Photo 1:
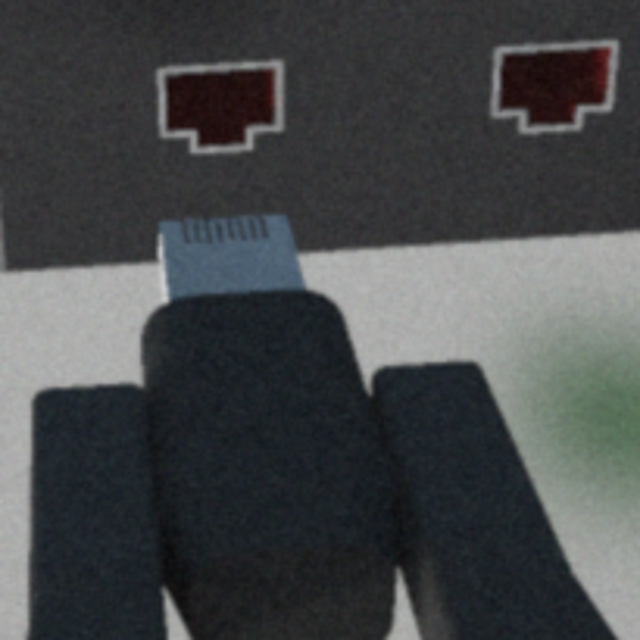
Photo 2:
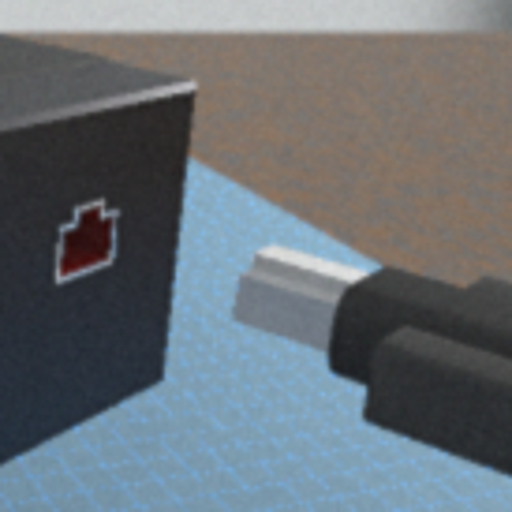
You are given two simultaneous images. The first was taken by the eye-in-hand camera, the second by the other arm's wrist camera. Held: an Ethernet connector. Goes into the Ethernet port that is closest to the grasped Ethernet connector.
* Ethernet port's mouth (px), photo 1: [220, 99]
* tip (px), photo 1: [222, 247]
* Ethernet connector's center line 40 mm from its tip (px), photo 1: [290, 595]
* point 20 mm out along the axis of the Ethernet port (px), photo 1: [244, 196]
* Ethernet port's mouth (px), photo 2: [86, 245]
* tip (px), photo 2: [257, 286]
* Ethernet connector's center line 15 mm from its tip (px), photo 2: [358, 318]
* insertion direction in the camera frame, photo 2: [-0.77, -0.28, 0.57]
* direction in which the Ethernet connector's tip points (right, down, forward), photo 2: [-0.78, -0.27, 0.57]
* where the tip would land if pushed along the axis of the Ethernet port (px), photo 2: [99, 235]
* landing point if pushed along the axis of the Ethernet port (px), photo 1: [194, 109]
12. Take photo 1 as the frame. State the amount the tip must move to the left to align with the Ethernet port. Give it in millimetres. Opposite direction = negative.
-3
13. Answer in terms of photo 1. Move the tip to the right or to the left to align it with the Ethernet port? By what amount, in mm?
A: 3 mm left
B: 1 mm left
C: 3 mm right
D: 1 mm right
C
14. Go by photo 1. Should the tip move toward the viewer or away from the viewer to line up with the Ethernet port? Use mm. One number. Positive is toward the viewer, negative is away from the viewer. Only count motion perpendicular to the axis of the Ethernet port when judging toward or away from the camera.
0
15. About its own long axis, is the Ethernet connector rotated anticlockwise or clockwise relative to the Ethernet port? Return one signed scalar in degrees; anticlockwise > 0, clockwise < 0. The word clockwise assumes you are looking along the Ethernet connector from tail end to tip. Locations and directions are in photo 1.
0
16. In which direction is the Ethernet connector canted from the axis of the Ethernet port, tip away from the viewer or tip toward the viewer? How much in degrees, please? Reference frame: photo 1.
0 degrees
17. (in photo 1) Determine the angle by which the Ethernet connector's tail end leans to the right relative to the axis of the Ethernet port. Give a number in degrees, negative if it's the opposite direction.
0
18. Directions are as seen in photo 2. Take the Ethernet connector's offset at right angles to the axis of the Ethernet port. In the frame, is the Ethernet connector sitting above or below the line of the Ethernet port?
Above
